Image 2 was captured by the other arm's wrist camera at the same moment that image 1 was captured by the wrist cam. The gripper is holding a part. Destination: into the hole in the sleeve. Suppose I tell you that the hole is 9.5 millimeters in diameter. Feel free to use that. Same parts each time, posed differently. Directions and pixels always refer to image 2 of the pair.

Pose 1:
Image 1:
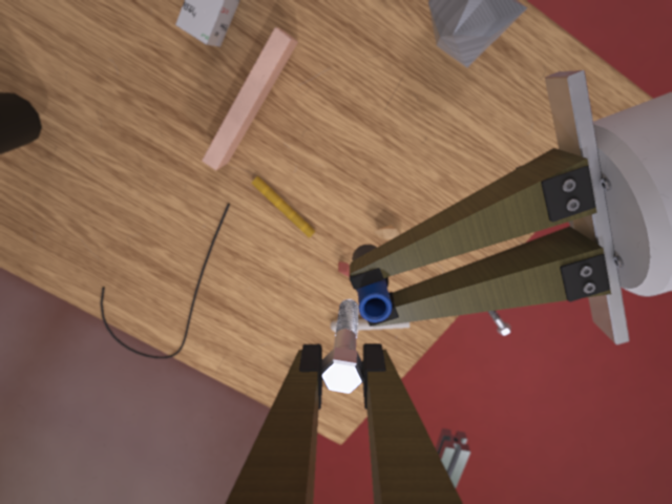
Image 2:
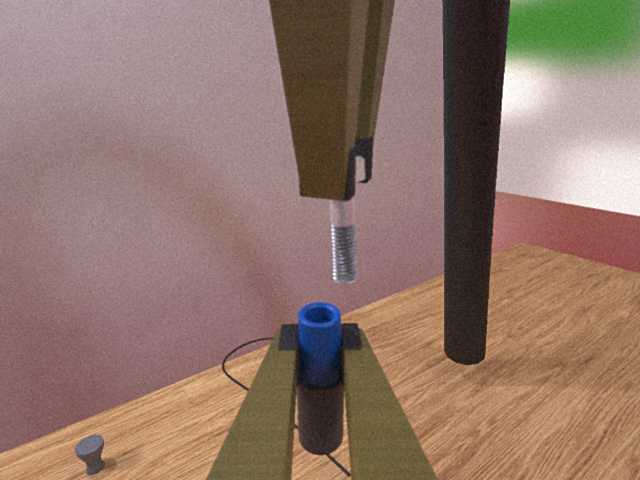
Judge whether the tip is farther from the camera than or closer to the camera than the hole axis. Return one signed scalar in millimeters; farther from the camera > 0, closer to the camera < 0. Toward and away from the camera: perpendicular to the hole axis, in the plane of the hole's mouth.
9

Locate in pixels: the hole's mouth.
(319, 313)

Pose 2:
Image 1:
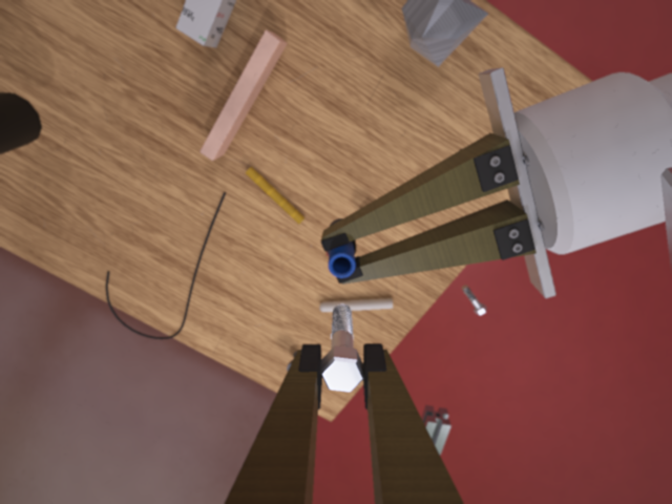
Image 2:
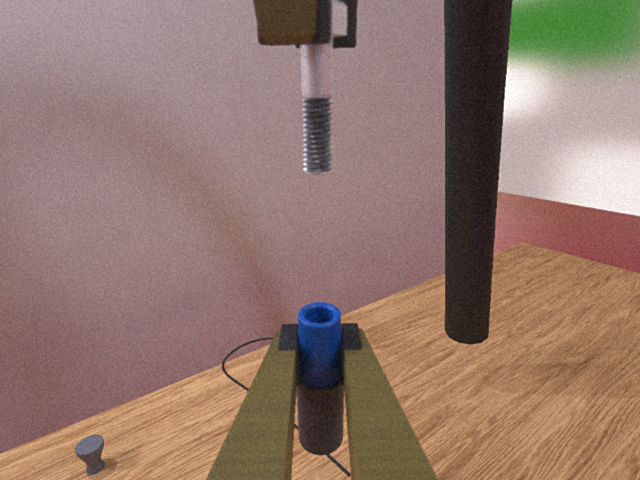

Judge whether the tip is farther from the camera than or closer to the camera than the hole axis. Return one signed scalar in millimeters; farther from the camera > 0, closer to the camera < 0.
0

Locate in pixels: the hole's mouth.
(319, 313)

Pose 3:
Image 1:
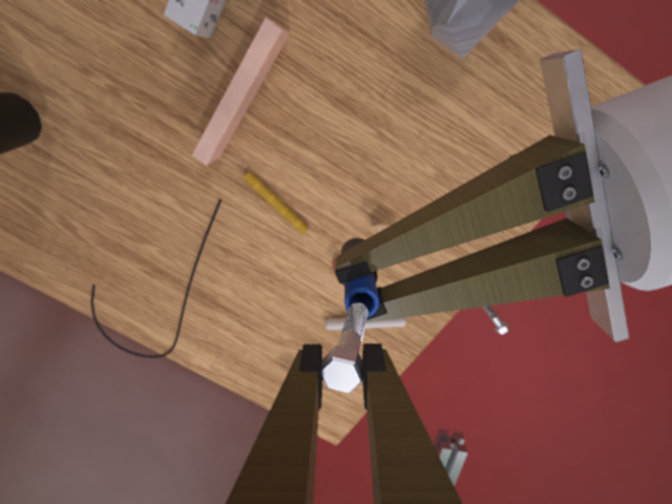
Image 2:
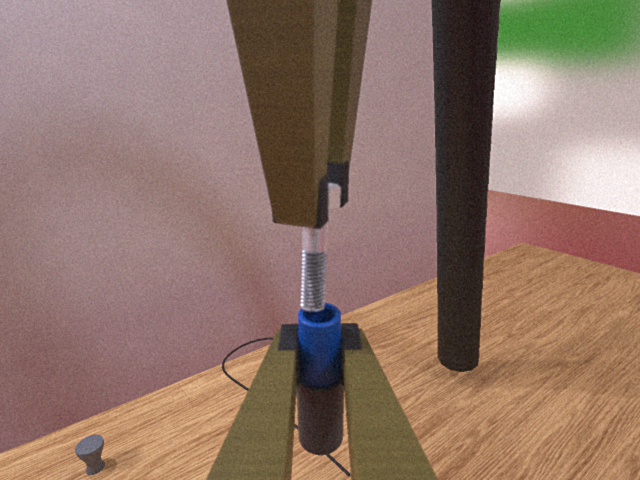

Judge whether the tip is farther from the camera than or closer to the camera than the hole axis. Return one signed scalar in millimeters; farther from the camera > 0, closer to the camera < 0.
2

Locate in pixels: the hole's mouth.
(319, 313)

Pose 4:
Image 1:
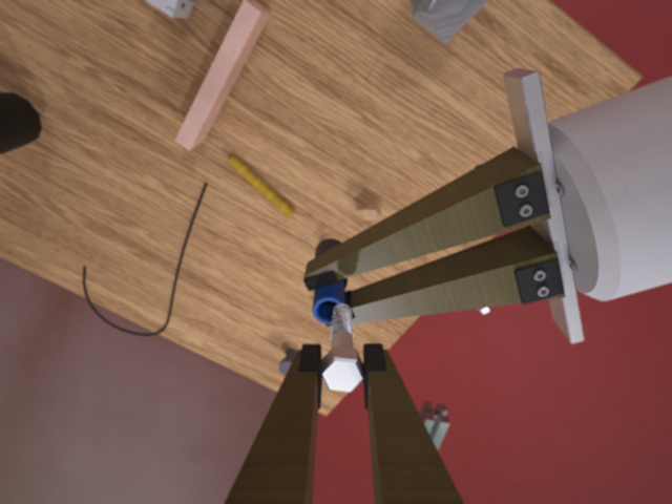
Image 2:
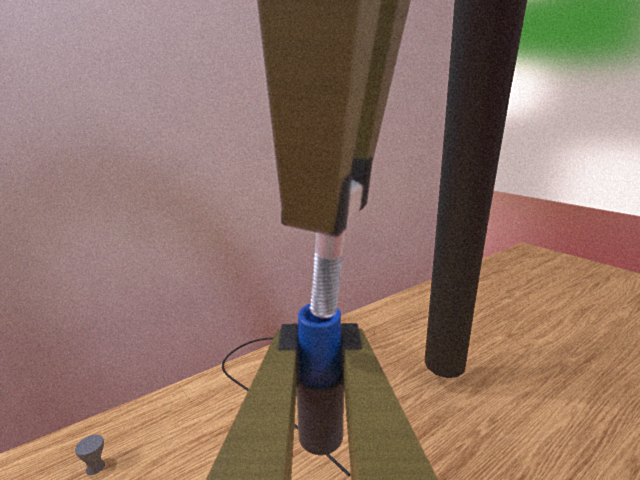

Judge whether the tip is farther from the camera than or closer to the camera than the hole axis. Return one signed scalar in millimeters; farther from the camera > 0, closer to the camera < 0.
-6

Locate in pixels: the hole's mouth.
(319, 313)

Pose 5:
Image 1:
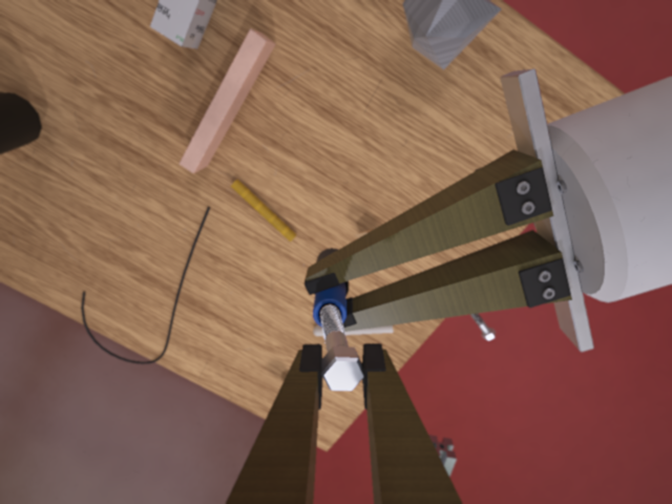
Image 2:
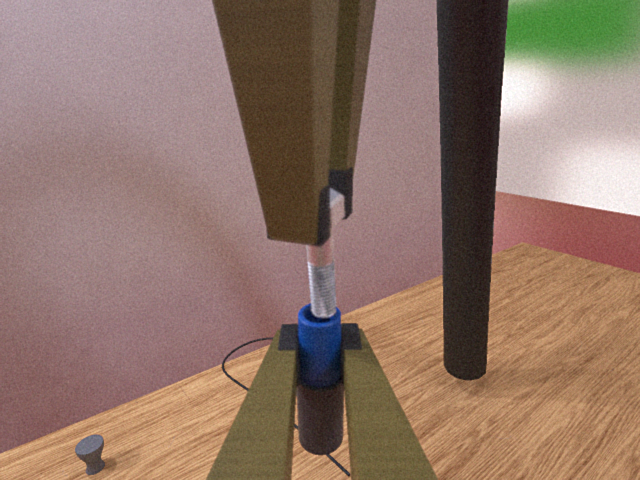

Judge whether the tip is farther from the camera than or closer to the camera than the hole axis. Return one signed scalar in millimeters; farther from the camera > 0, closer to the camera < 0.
-1

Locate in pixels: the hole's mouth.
(319, 313)
